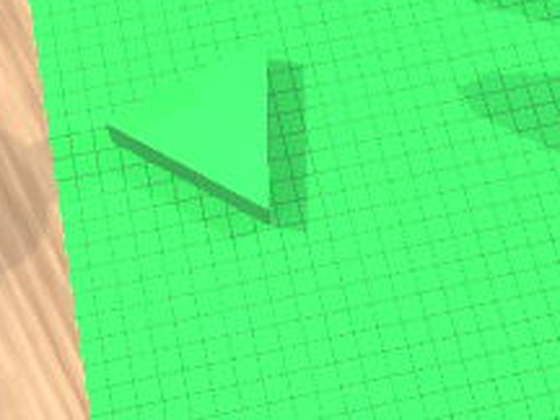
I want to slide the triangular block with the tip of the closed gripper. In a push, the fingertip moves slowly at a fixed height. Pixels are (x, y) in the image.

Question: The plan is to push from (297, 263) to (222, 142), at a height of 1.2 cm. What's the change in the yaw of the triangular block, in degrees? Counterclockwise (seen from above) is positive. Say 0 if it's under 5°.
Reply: 0
